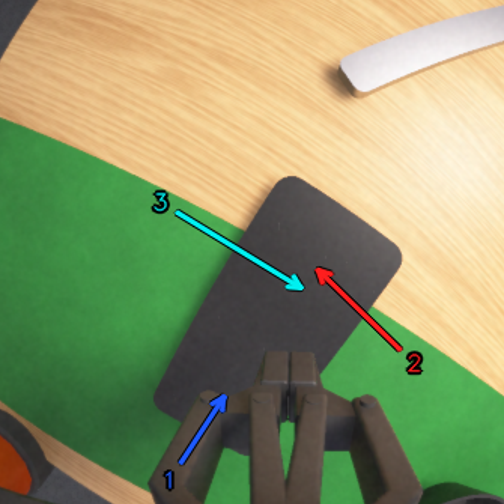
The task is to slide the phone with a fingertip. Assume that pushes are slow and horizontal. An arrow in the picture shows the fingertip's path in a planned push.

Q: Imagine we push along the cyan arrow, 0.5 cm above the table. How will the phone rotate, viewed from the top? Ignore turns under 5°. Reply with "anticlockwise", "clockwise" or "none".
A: clockwise
